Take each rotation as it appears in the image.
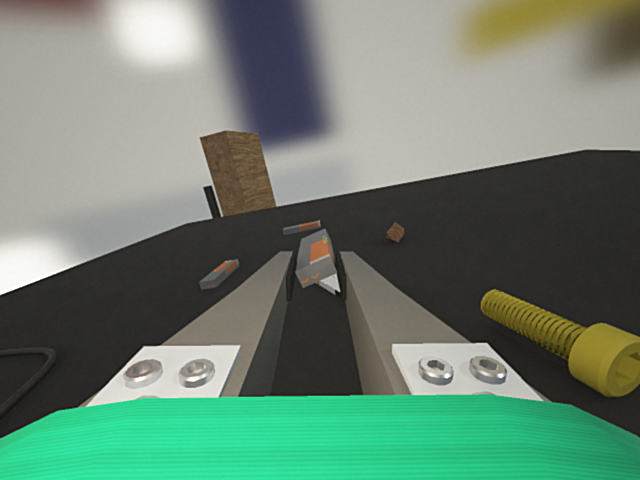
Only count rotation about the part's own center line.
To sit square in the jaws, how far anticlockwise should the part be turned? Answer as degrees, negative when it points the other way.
-25
